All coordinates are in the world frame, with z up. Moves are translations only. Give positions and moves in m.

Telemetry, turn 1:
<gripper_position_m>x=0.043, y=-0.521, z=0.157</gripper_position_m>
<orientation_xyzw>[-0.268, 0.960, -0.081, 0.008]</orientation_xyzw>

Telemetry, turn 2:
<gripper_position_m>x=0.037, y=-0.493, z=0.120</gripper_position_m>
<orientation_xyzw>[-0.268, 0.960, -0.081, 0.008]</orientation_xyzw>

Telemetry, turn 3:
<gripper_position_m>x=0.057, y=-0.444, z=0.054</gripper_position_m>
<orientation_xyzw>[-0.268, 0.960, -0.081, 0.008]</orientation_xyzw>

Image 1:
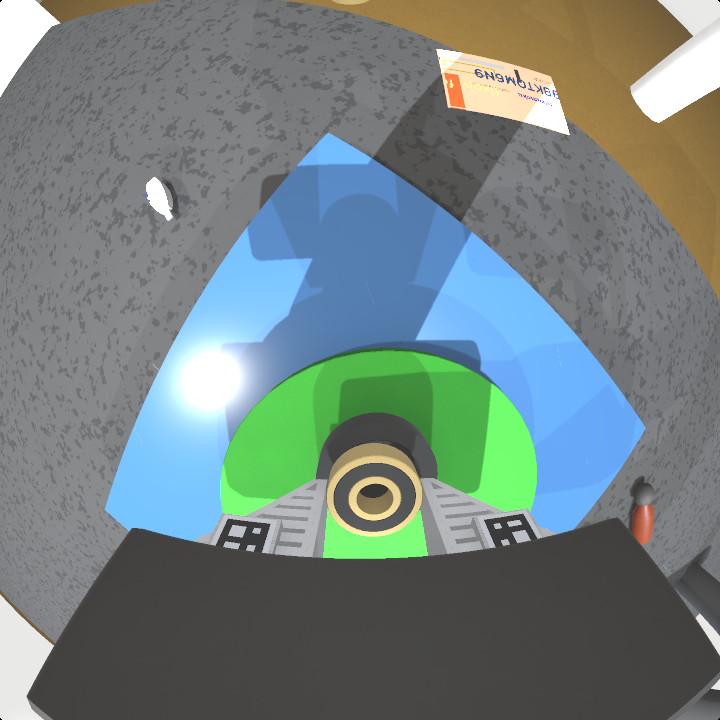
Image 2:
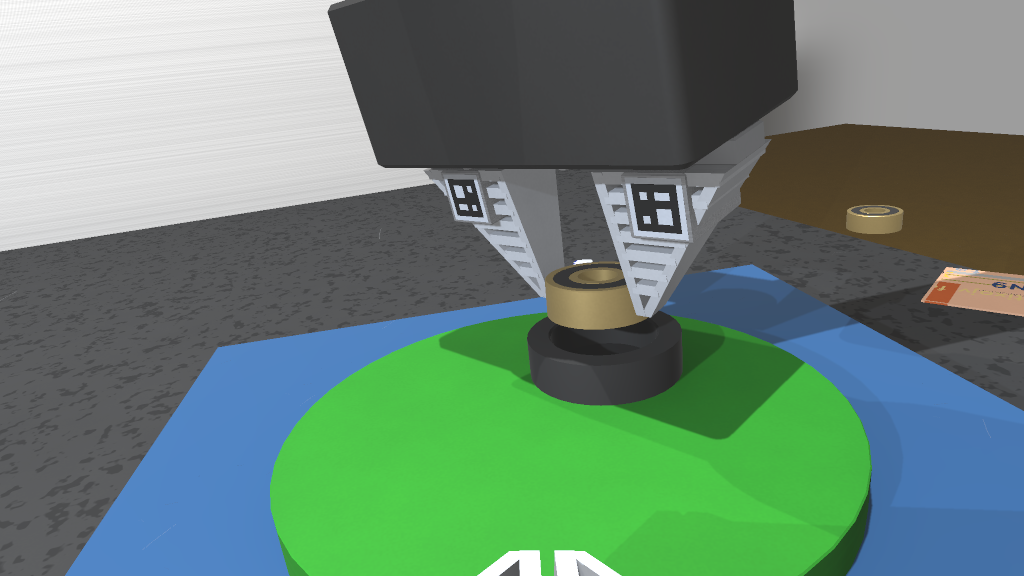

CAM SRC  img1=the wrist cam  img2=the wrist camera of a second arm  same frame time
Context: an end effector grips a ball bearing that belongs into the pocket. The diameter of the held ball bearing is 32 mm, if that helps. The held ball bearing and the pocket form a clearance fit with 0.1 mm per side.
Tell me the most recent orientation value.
[-0.268, 0.960, -0.081, 0.008]
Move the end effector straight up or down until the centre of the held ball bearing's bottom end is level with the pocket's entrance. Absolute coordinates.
x=0.057, y=-0.444, z=0.048
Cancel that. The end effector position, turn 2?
x=0.037, y=-0.493, z=0.120
